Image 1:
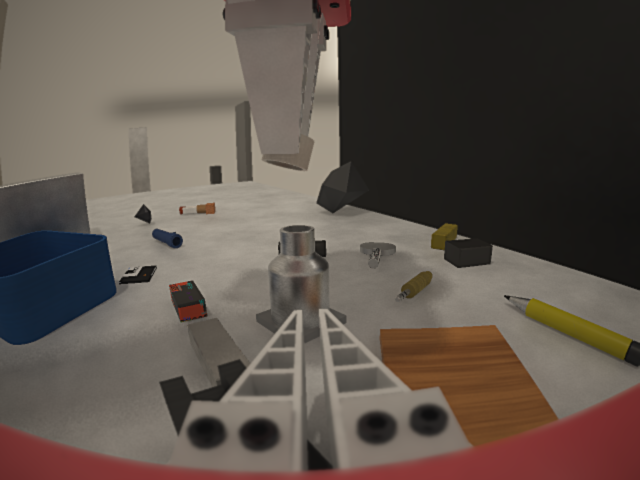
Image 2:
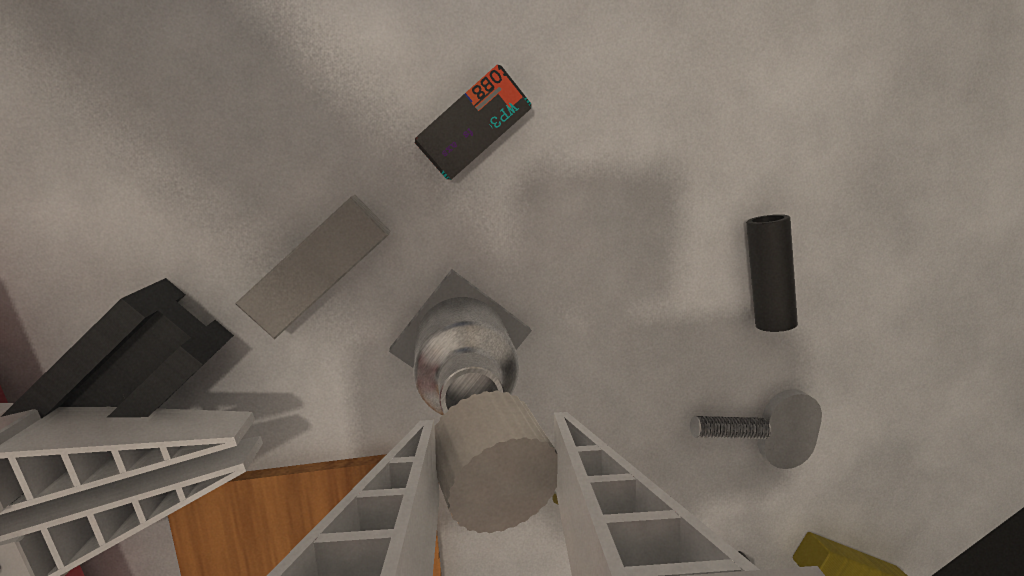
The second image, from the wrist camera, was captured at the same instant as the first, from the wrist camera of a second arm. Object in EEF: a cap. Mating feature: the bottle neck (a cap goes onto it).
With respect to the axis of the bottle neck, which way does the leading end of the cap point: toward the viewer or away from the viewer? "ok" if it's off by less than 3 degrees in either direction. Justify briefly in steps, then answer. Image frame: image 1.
If it were straight, the cap would be seen about 87° from end-on
It's seen about 97° from end-on
Its tail end leans 97 - 87 = 10° away from the viewer, so its leading end points toward the viewer
So: Toward

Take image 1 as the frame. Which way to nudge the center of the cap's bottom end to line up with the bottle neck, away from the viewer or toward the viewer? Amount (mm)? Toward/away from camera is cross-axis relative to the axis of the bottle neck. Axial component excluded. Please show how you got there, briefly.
Image 1: leading end at (284, 165), bottle neck at (297, 228)
Image 2: leading end at (481, 436), bottle neck at (472, 398)
Let g be the gap along the axis, d the offset away from image 1's camera, and s the offset to the right in image 1
s ≈ -4.9 mm
In image 1 it looks 28.9 mm out along the axis: 0.97 g + 0.23 d = 28.9
In image 2 it looks 0.4 mm across the axis (right is positive): 1.0 d + 0.08 s = 0.4
Solving: g = 29.6 mm, d = 0.8 mm
So: Toward, 0.8 mm

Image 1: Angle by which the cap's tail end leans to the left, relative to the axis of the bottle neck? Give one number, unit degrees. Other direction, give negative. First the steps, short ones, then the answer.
Leading end at (284, 165)
10 mm back along its center line: (289, 144)
If it were straight, that would be at (283, 143)
The difference has a component of 5.9 px to the right
At about 2.2 px/mm, that's 5.9 / 2.2 = 2.7 mm
Its tail end leans asin(2.7 / 10) = 16° that way, so its leading end points to the left
So: -16

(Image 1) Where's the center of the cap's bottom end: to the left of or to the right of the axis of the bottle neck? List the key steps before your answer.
Leading end at (284, 165), bottle neck at (297, 228)
Gap along the axis ≈ 29.6 mm
Pushed straight on, it lands at (286, 228)
Its miss has a component of 10.4 px to the left
Scale that way ≈ 2.13 px/mm
Offset = 10.4 / 2.13 = 4.9 mm
So: Left
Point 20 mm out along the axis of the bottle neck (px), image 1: (295, 185)
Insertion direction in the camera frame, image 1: [0.02, 0.97, 0.25]
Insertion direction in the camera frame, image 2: [-0.15, -0.22, 0.96]
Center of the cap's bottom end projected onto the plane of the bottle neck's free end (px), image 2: (470, 379)
